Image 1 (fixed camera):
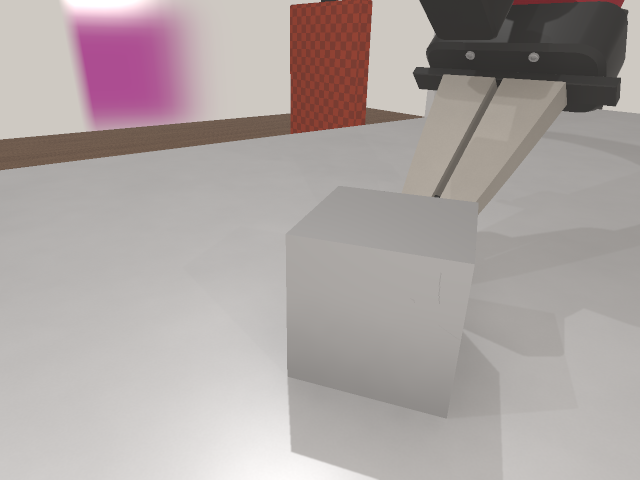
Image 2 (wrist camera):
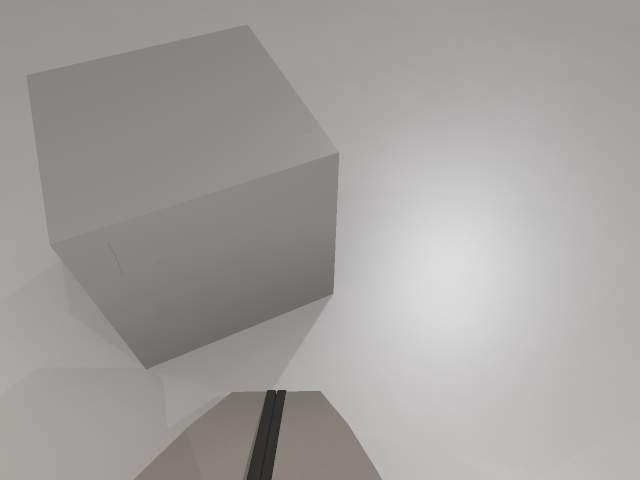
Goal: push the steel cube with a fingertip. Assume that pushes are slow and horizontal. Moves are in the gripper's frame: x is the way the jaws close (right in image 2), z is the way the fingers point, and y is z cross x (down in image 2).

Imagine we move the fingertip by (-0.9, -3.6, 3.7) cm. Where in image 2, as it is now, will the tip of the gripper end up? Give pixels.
(254, 228)

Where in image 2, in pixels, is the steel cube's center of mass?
(196, 196)

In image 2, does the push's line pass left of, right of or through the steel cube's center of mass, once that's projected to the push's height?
Right of it

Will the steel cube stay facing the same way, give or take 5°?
No

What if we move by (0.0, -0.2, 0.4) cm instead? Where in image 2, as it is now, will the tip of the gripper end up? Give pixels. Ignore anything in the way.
(276, 384)

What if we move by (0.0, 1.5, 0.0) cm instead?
(278, 458)
